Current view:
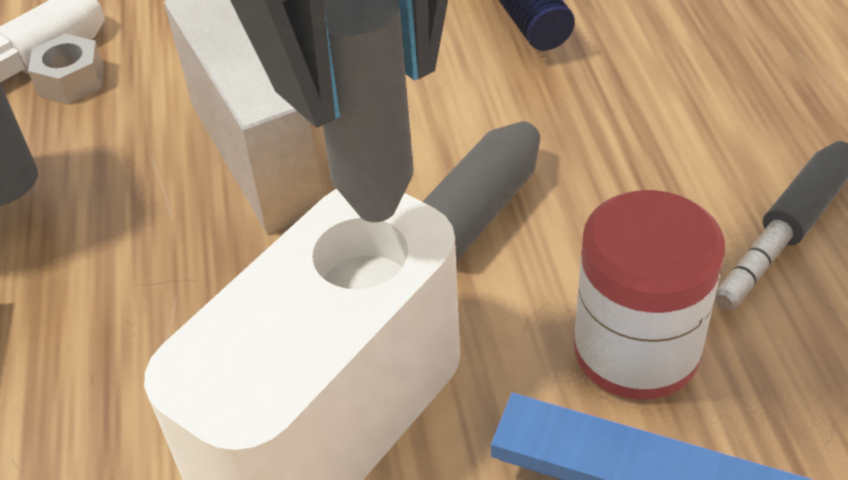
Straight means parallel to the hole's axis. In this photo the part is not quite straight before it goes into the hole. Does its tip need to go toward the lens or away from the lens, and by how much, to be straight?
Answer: Away from the lens, 4°
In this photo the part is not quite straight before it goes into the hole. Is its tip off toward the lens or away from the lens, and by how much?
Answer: Toward the lens, 4°
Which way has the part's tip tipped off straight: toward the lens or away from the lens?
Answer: Toward the lens, by 4°.
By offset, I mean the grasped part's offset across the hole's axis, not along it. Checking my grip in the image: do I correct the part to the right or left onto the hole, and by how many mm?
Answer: Left, 5 mm
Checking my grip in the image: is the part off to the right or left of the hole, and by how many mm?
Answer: Right, 5 mm
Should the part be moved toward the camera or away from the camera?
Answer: toward the camera
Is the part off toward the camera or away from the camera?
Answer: away from the camera
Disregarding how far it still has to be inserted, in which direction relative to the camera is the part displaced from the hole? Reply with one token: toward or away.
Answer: away
